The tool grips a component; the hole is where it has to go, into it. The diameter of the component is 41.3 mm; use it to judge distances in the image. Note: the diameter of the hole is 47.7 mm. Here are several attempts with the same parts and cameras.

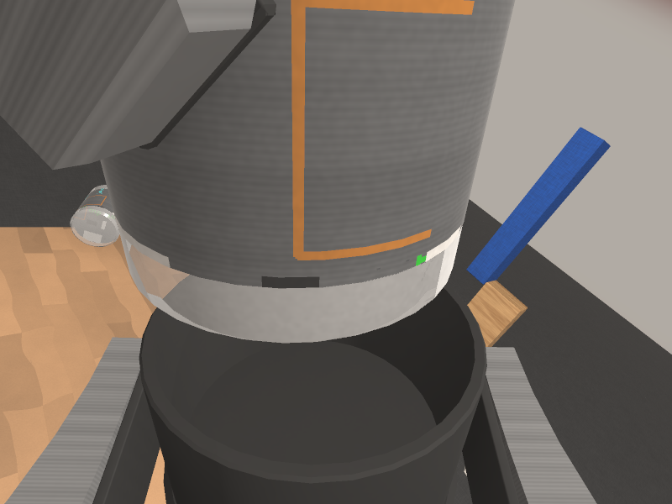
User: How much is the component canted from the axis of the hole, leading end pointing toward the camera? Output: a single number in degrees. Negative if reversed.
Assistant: 0.0
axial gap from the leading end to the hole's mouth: 13.3 mm

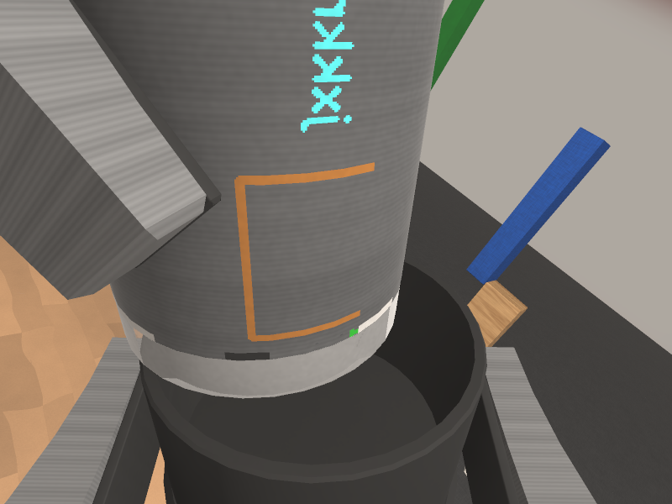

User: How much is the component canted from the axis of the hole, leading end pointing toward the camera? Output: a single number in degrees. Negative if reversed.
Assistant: 0.0
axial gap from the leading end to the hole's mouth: 0.2 mm

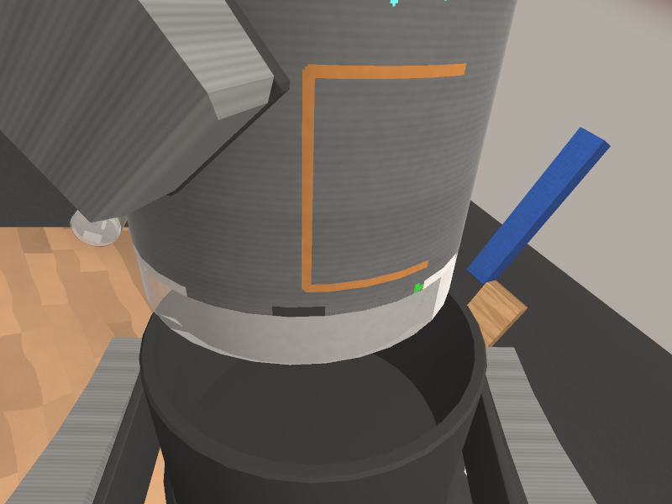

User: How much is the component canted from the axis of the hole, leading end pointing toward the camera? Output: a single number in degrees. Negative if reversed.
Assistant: 0.0
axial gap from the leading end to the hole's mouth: 9.3 mm
